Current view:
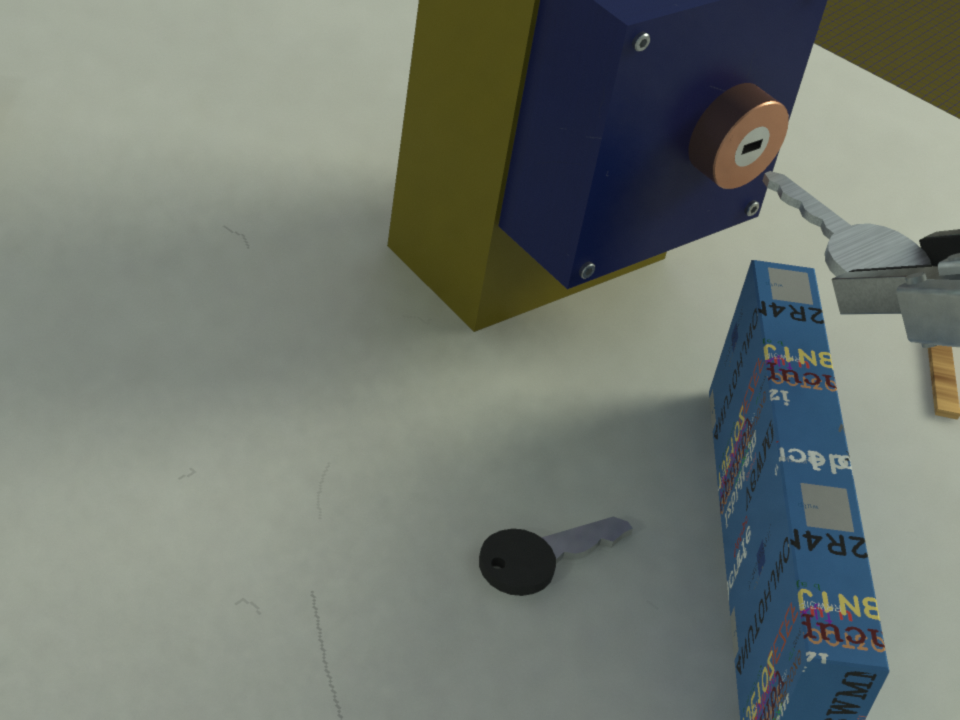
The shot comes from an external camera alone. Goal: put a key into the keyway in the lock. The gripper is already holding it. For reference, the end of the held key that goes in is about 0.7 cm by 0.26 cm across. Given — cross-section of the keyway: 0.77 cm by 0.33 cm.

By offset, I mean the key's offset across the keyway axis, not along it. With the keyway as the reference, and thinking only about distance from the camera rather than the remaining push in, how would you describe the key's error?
Closer to the camera than the target
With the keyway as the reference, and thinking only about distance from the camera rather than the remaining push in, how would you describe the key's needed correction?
Further from the camera
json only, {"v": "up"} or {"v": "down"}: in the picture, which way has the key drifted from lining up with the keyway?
{"v": "down"}
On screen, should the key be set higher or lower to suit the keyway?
higher
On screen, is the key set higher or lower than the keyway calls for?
lower
